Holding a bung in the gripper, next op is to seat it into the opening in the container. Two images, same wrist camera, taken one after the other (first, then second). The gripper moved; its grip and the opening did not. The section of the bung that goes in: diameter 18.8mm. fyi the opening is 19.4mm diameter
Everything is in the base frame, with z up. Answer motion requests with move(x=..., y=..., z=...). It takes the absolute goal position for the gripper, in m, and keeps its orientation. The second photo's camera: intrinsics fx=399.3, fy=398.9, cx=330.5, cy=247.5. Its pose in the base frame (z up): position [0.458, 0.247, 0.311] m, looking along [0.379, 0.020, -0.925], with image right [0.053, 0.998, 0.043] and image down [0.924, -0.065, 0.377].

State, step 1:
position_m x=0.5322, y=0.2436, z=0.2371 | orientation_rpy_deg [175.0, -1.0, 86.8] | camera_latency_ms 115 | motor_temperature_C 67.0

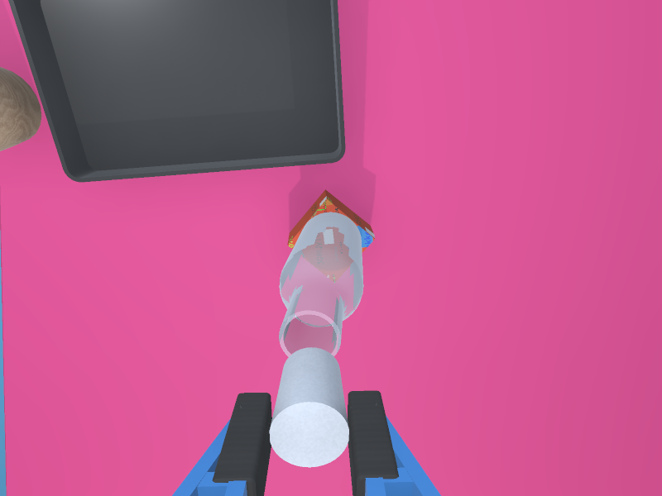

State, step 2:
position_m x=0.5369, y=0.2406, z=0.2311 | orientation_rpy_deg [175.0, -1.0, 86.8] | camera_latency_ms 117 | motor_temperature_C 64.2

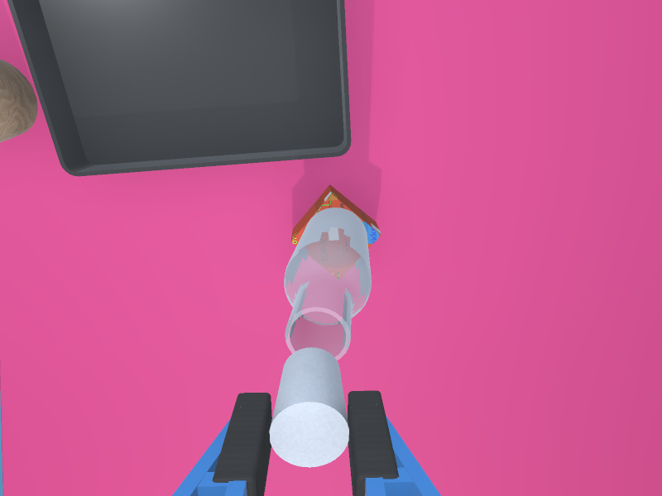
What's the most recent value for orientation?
[175.0, -1.0, 86.8]

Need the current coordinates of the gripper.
x=0.5369, y=0.2406, z=0.2311

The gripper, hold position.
move(x=0.5369, y=0.2406, z=0.2311)

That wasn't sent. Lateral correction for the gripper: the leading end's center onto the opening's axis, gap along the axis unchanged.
move(x=0.5329, y=0.2414, z=0.2308)
